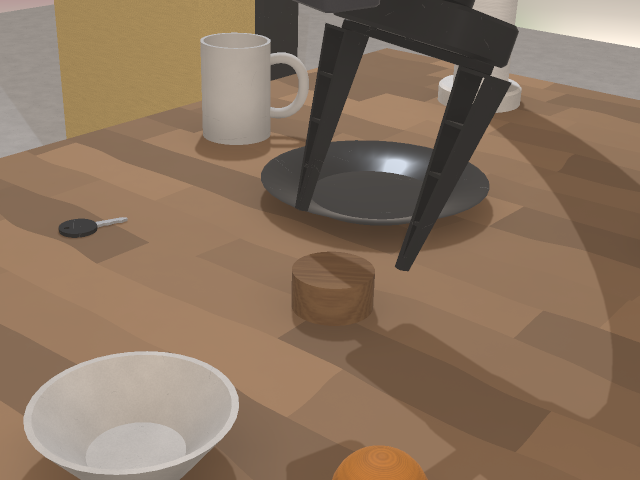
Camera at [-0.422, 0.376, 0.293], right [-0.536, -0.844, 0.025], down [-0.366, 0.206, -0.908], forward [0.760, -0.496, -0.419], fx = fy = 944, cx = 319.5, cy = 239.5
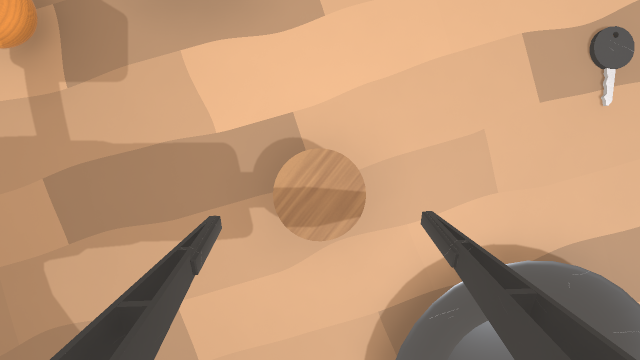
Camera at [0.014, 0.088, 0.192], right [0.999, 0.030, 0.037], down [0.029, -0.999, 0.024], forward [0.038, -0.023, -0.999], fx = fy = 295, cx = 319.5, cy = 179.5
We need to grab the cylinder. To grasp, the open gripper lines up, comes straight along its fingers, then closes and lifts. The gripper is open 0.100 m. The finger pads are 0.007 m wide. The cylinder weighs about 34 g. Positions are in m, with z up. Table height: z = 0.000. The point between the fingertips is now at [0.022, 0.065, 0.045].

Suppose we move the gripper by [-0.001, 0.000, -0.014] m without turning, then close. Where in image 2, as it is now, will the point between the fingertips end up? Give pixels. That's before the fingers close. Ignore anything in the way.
[319, 214]

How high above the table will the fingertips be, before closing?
0.031 m

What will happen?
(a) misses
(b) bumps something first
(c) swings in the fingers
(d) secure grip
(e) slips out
a
